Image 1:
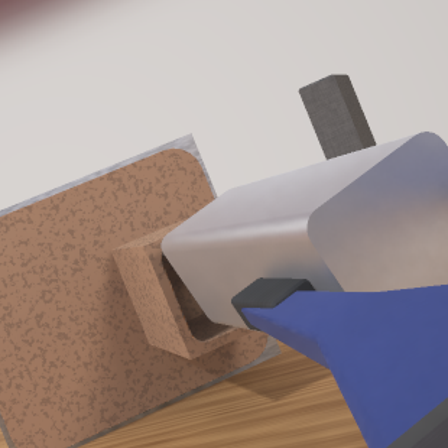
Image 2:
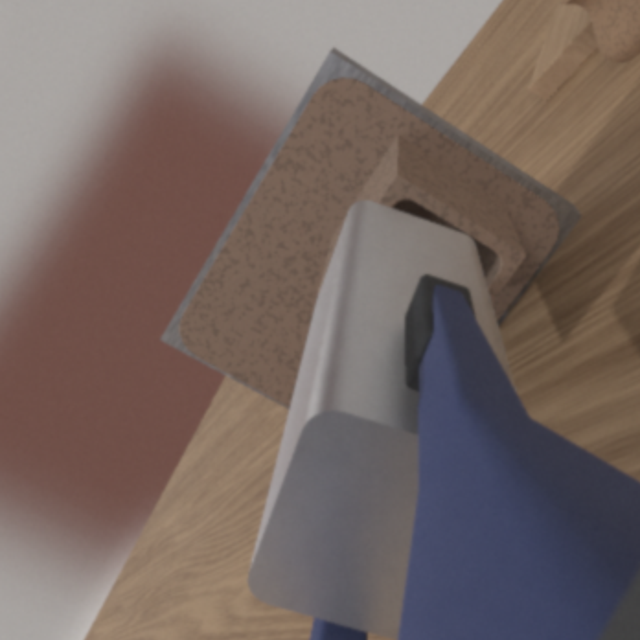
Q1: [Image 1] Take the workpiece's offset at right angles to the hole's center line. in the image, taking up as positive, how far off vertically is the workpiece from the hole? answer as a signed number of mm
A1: +6.8 mm
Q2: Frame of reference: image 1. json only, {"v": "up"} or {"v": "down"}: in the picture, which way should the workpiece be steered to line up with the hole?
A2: {"v": "down"}
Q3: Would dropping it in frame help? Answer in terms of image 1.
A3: Yes
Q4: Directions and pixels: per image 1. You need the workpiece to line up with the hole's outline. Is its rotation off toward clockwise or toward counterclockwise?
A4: It's off toward counterclockwise.
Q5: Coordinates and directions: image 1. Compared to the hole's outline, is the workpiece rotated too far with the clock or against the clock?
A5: against
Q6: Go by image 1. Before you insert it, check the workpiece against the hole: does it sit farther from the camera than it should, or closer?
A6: Closer
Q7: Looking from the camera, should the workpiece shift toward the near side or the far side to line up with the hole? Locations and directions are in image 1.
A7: Far side
